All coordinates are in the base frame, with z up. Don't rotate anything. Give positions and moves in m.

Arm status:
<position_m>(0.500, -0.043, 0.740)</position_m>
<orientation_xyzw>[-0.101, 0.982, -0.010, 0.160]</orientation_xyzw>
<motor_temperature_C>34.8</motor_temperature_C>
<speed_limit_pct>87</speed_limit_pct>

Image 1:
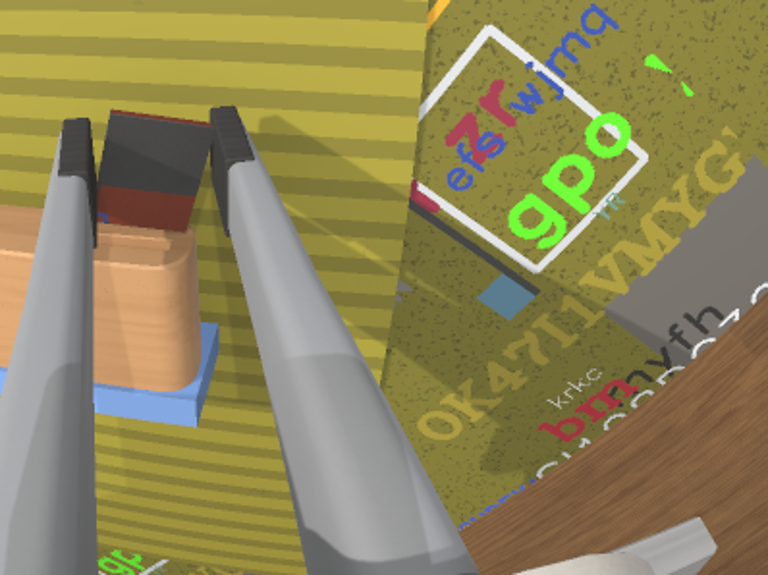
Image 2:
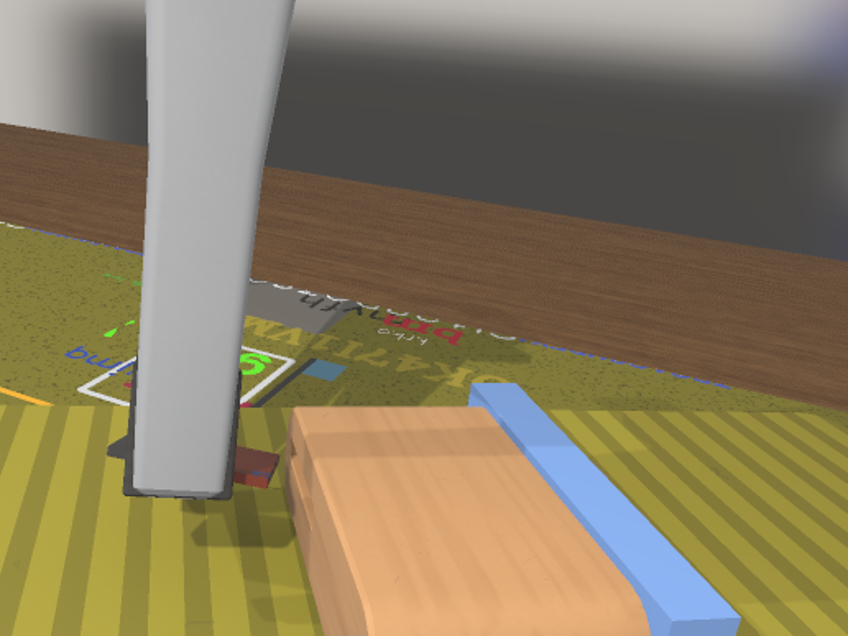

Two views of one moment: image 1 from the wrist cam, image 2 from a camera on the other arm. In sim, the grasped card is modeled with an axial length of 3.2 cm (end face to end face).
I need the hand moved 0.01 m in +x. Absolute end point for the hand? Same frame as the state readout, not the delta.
(0.510, -0.043, 0.740)
